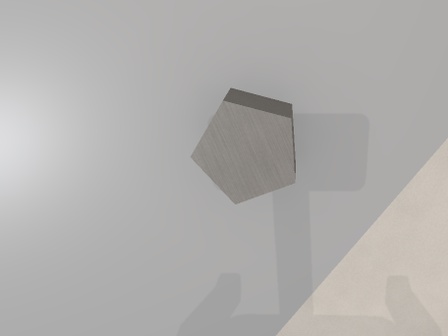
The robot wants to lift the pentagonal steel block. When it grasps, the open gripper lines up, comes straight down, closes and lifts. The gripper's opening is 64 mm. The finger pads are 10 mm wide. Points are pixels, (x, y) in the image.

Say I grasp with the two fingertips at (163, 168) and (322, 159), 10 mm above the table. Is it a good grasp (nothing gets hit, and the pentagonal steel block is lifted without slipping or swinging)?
Yes
